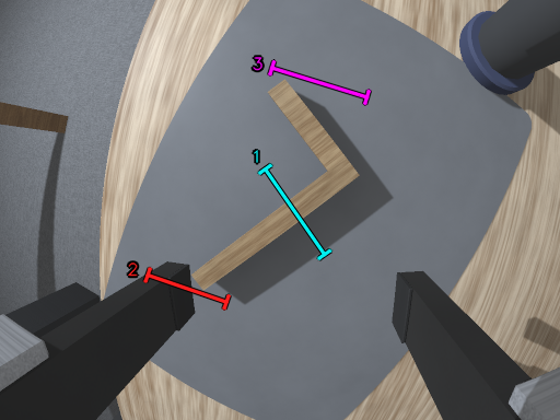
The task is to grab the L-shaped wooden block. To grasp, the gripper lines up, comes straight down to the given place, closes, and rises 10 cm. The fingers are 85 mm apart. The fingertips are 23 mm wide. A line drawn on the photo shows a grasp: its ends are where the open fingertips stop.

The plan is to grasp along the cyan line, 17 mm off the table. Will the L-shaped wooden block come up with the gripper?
Yes.
